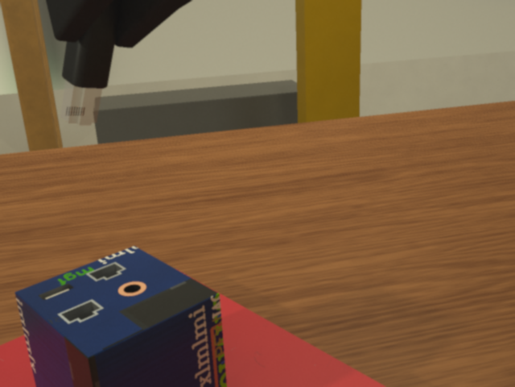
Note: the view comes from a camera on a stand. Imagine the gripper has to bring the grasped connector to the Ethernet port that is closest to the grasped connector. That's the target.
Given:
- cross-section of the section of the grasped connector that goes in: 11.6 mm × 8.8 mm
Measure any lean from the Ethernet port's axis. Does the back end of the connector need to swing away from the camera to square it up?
Yes
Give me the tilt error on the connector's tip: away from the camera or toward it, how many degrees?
Away from the camera, 8°
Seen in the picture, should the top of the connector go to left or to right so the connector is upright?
left
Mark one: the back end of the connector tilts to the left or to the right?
right
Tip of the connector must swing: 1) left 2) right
2
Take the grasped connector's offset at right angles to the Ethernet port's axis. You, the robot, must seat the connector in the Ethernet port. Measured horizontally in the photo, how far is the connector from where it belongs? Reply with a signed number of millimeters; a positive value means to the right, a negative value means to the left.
-1 mm
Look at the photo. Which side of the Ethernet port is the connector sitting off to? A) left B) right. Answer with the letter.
A
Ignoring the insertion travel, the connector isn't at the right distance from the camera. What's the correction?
Bring it closer to the camera.
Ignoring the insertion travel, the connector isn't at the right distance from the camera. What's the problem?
It's too far from the camera.
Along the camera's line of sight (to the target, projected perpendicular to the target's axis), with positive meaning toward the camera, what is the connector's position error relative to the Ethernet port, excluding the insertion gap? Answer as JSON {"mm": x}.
{"mm": -3}
